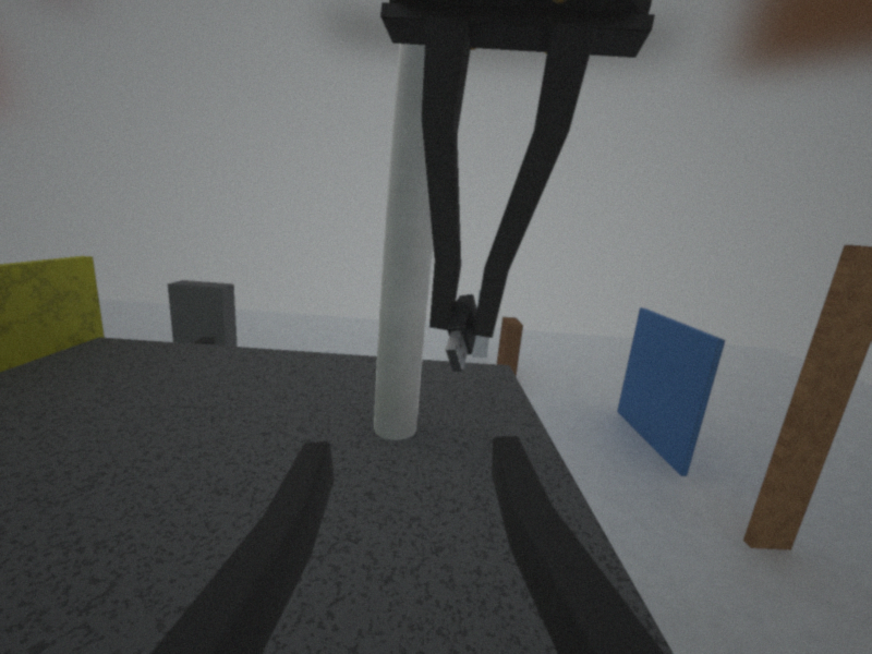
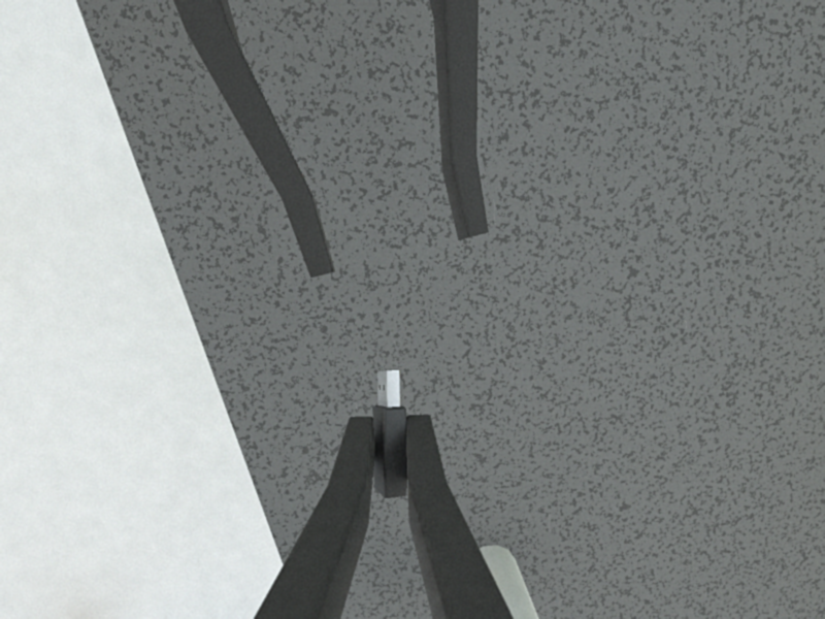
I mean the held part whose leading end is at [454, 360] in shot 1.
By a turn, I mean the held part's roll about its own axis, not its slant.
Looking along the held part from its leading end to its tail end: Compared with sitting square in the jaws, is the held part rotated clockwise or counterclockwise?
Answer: counterclockwise
